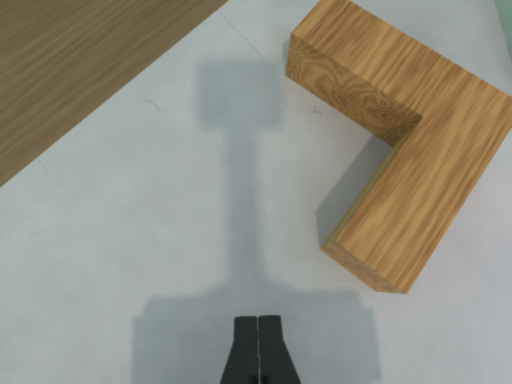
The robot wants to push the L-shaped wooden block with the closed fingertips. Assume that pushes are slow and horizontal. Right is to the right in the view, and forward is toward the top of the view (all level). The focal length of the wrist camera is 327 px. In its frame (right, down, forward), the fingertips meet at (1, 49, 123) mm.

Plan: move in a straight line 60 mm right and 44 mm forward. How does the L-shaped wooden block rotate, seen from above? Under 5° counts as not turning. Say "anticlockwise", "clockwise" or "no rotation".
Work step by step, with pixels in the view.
The push goes from (257, 322) to (404, 207).
In the view, it goes mostly right.
The center of mass is at (392, 132).
The push's line passes below the center of mass.
Pushing right, below the center of mass, turns it counterclockwise.
Answer: anticlockwise
